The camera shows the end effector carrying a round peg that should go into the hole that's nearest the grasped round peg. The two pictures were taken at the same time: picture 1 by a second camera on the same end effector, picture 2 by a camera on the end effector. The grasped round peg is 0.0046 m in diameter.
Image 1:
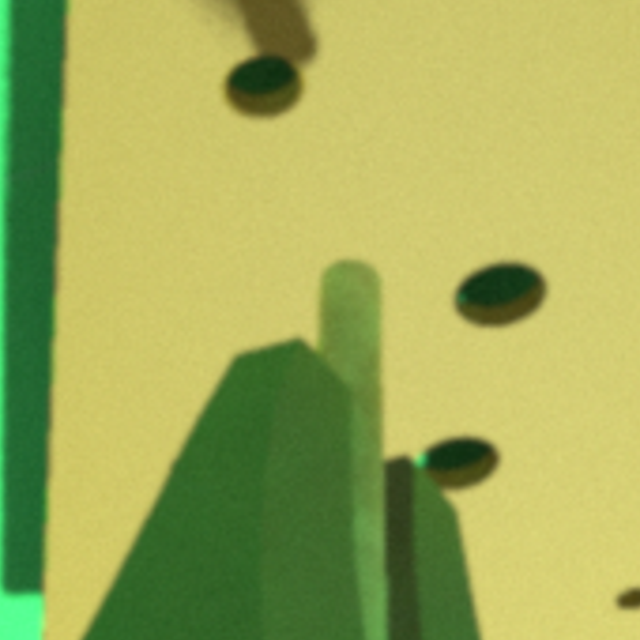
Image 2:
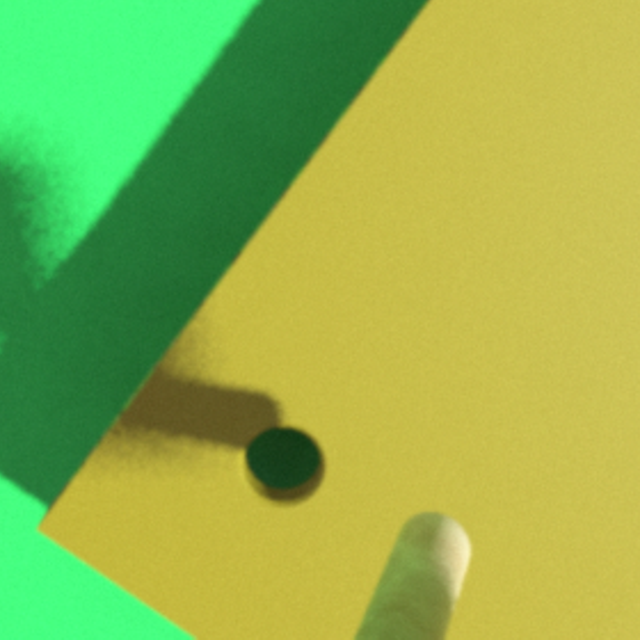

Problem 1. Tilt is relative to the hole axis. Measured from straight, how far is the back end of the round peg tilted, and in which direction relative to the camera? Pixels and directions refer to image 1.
14°, toward the camera
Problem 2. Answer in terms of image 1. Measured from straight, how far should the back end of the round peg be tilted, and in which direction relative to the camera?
14°, away from the camera
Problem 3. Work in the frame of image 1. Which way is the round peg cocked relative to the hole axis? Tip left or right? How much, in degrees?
6 degrees right
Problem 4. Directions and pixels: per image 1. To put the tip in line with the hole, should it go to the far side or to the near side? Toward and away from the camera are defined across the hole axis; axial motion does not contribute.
near side
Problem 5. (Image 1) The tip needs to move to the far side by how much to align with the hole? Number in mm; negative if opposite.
-9
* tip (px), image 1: (350, 285)
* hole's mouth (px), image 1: (263, 87)
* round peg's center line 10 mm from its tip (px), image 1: (349, 365)
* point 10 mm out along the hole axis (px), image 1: (277, 179)
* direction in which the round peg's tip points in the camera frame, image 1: [-0.03, -0.54, 0.84]
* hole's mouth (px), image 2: (282, 465)
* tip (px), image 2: (433, 547)
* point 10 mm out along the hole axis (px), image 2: (277, 528)
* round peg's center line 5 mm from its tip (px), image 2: (418, 587)
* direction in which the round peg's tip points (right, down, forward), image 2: [0.24, -0.11, 0.97]
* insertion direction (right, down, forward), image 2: [-0.02, -0.10, 0.99]
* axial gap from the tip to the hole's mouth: 13 mm
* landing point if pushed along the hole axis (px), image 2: (416, 463)
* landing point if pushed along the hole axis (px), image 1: (329, 166)
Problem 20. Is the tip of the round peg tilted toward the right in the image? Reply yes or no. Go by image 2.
yes
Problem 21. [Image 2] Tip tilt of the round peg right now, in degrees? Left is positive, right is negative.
-15°
